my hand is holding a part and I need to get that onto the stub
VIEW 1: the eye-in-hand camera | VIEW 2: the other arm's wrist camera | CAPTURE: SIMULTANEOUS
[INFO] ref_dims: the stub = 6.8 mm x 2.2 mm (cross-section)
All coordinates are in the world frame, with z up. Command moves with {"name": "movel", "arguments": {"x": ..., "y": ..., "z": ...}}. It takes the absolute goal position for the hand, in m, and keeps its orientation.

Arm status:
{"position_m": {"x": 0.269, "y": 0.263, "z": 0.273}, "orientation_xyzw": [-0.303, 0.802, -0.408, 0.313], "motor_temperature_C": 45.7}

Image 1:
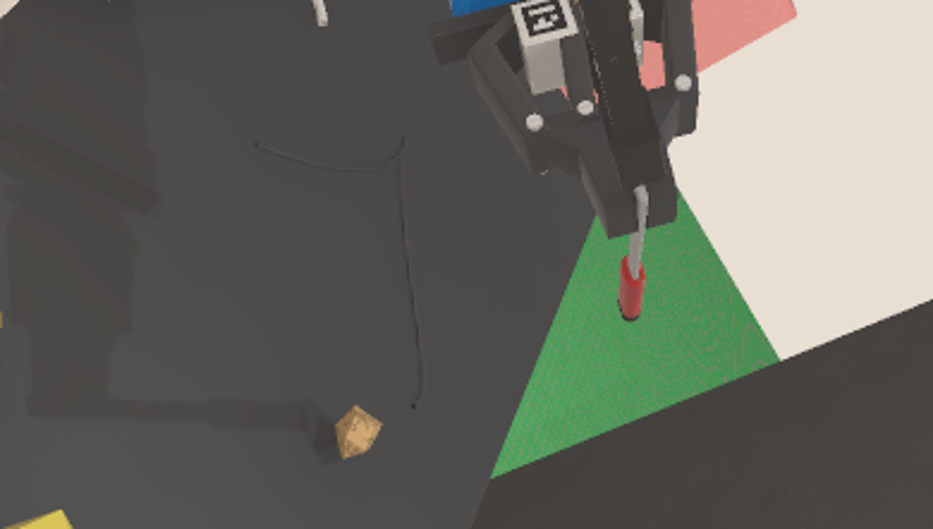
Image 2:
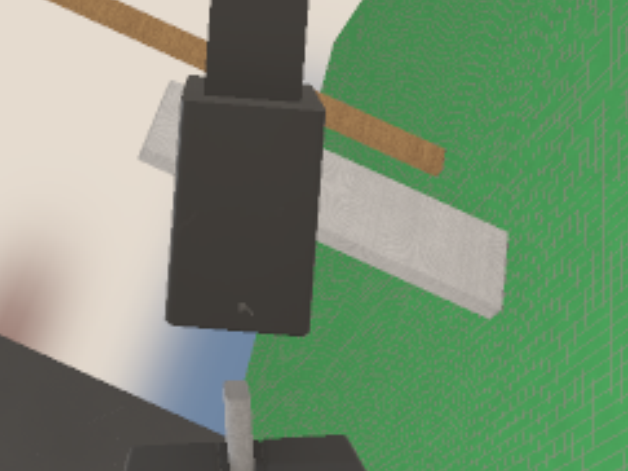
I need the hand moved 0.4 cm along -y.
{"name": "movel", "arguments": {"x": 0.269, "y": 0.259, "z": 0.273}}
